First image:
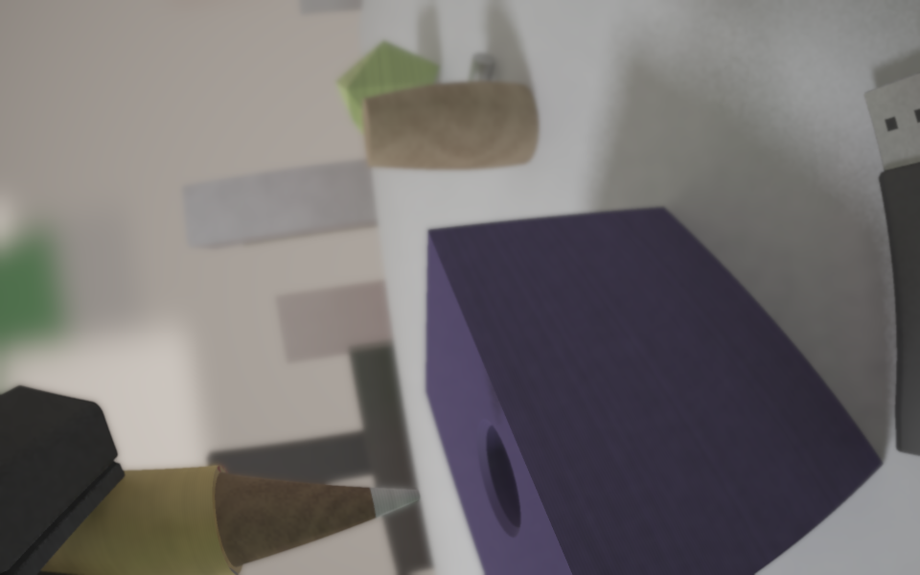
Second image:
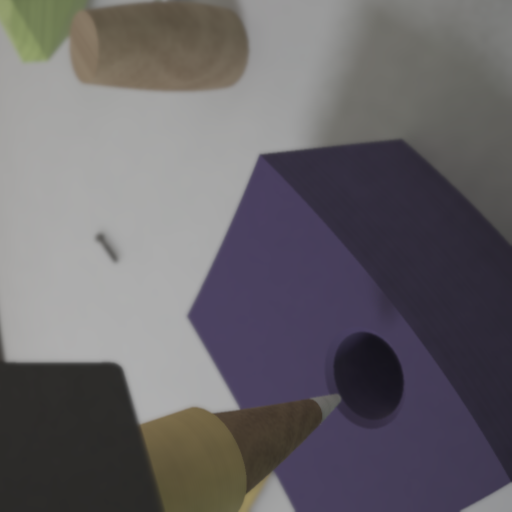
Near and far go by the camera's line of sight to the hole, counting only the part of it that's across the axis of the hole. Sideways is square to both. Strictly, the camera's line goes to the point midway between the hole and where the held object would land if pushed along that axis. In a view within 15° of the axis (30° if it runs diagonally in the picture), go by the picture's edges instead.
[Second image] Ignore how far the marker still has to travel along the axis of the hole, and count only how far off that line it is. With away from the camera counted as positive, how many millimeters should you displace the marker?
5 mm

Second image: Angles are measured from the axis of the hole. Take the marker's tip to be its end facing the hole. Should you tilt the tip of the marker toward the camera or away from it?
toward

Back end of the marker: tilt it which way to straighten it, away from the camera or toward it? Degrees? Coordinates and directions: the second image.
Away from the camera, 4.7°
